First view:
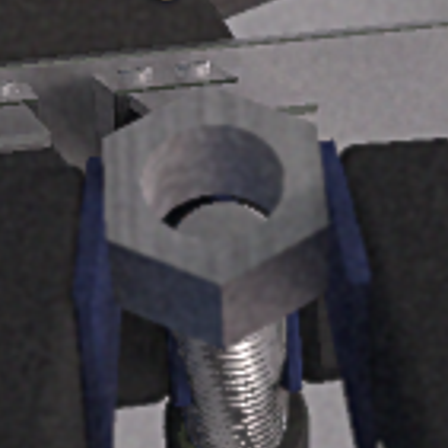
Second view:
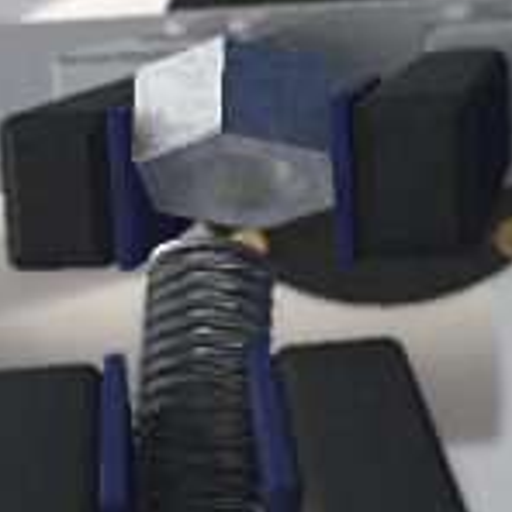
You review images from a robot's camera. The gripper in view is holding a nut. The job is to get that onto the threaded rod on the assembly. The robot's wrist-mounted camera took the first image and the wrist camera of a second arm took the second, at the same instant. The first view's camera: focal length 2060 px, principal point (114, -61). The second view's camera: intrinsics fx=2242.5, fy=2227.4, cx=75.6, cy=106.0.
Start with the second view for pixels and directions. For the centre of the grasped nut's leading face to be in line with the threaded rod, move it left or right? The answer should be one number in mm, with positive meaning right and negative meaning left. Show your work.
Leading end at (240, 183), threaded rod at (211, 266)
Gap along the axis ≈ 11.7 mm
Pushed straight on, it lands at (232, 308)
Its miss has a component of 23.1 px right
Scale that way ≈ 13.08 px/mm
Offset = 23.1 / 13.08 = 1.8 mm
Answer: -1.8
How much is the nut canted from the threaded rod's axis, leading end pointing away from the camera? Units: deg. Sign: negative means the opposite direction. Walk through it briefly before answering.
Leading end at (240, 183)
10 mm back along its center line: (242, 76)
If it were straight, that would be at (246, 83)
The difference has a component of 7.8 px towards the camera
At about 6.97 px/mm, that's 7.8 / 6.97 = 1.1 mm
Its rear end leans asin(1.1 / 10) = 6° that way, so its leading end points away from the camera
Answer: 6
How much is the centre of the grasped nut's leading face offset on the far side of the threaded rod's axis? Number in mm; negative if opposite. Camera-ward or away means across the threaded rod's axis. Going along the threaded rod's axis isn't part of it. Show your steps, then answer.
The second view: leading end at (240, 183), threaded rod at (211, 266)
The first view: leading end at (217, 249), threaded rod at (223, 251)
Let g be the gap along the axis, d the offset away from the second view's camera, and s the offset to the right in the second view
s ≈ 1.8 mm
In the second view it looks 6.9 mm out along the axis: 0.86 g - 0.51 d = 6.9
In the first view it looks 0.2 mm out along the axis: 0.49 g - 0.85 d - 0.18 s = 0.2
Solving: g = 11.6 mm, d = 6.1 mm
Answer: 6.1
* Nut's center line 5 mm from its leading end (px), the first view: (215, 209)
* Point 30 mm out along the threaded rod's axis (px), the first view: (209, 42)
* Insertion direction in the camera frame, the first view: [0.08, 0.61, 0.79]
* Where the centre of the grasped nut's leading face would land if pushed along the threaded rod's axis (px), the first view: (222, 321)
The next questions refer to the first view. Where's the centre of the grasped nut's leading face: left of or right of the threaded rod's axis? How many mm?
0.5 mm left
